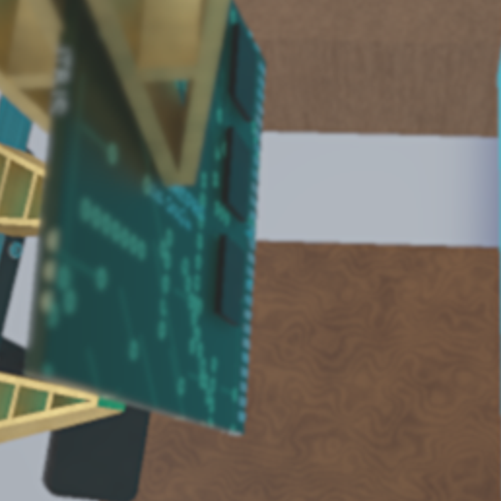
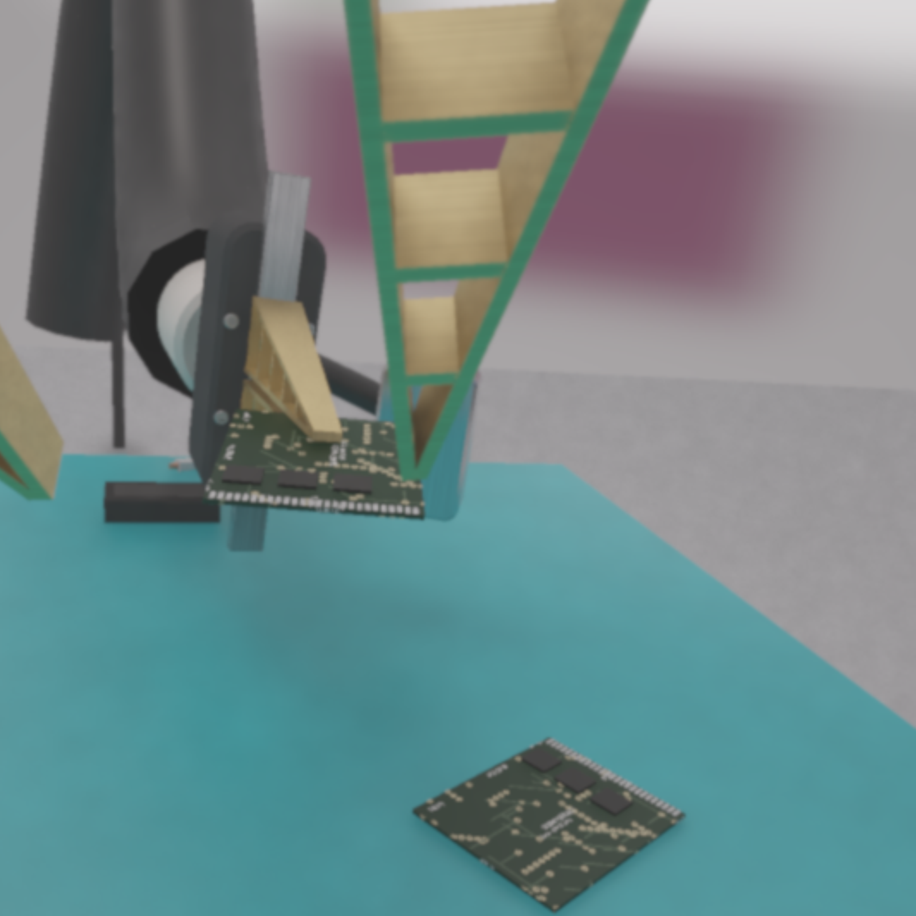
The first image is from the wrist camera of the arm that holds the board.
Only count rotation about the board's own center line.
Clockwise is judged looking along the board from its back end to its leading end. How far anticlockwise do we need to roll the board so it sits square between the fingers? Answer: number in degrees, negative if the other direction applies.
5
